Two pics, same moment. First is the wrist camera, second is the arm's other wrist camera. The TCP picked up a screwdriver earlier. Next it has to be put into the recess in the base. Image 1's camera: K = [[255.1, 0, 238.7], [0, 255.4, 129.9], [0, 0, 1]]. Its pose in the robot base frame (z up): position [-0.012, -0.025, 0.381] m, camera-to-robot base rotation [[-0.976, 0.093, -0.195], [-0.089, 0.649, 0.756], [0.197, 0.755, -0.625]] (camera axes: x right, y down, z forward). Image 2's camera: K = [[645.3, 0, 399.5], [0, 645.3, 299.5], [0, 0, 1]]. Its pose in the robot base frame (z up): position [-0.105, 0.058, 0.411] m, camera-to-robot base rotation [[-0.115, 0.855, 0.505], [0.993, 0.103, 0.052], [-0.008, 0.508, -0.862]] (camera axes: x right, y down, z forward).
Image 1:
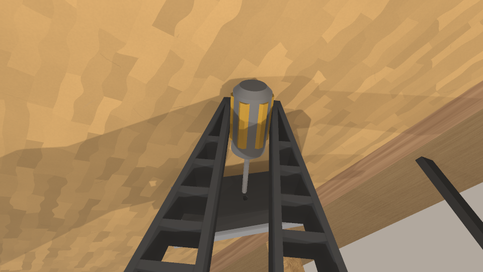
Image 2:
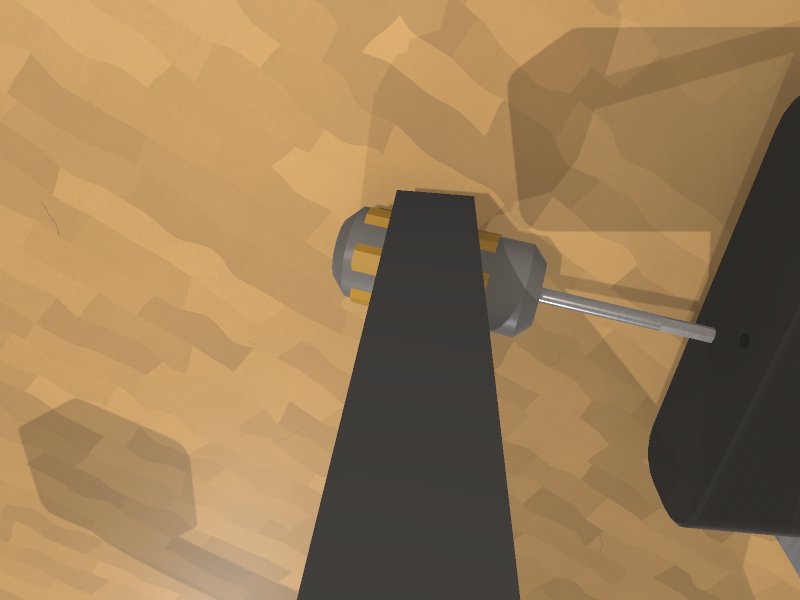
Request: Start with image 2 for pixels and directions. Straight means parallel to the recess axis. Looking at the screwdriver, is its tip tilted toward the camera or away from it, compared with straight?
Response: toward
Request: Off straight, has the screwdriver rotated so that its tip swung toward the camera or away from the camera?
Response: Toward the camera
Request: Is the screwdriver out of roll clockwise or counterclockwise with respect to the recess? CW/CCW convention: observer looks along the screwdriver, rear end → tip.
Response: clockwise
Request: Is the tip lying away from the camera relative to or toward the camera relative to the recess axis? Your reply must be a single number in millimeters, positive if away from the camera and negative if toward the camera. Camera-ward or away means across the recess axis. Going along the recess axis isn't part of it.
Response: 2.1
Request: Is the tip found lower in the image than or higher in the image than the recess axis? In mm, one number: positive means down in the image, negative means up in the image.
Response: -0.4
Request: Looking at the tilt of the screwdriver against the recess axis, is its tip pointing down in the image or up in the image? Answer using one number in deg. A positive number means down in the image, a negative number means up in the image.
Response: 8
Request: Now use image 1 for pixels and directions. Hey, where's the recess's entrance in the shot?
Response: (245, 197)
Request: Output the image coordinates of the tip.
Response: (244, 191)
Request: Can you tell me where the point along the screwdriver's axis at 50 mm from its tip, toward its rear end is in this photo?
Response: (249, 127)
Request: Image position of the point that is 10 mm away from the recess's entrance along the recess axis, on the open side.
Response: (246, 190)
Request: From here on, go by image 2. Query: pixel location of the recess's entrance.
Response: (743, 341)
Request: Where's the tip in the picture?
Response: (713, 335)
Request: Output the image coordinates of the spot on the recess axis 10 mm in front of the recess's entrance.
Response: (691, 335)
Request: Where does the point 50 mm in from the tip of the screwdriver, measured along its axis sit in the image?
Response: (457, 275)
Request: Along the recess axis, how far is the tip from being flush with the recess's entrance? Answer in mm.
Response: 4.7 mm
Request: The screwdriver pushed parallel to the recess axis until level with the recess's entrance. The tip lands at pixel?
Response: (737, 338)
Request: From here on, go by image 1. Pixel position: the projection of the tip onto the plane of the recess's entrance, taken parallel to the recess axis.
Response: (243, 195)
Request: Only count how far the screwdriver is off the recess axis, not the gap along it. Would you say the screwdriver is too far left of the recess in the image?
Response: Yes
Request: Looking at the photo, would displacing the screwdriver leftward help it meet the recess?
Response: No
